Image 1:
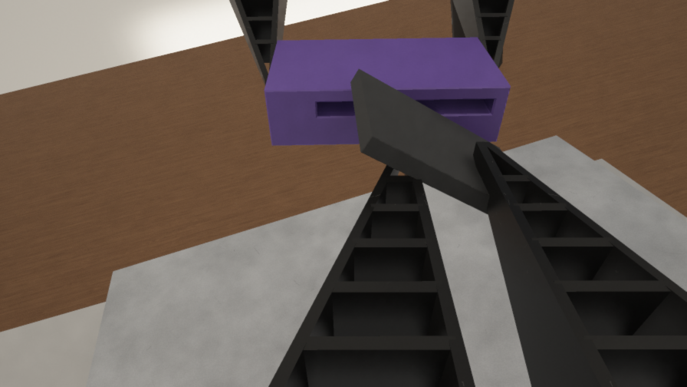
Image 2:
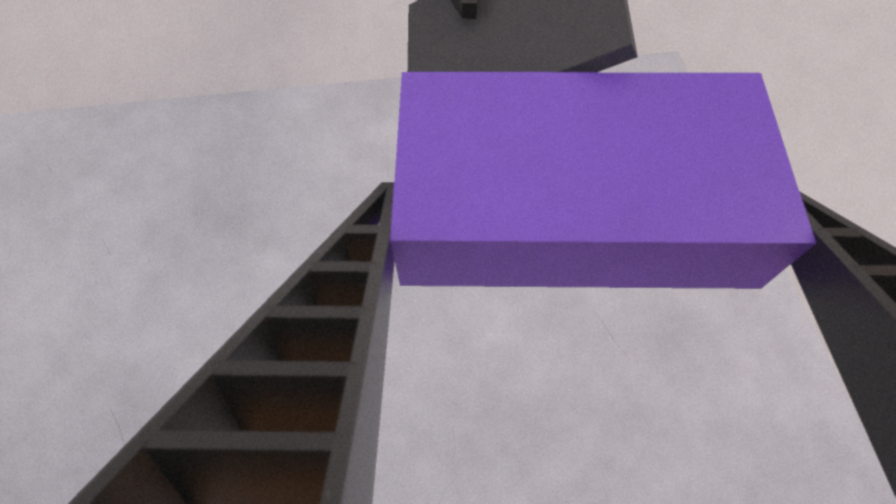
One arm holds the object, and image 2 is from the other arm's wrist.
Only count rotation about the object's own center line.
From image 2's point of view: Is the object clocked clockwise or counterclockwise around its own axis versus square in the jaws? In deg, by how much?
Counterclockwise, 31°
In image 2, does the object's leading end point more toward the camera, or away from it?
Toward
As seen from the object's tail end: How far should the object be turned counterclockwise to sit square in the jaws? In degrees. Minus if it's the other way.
31
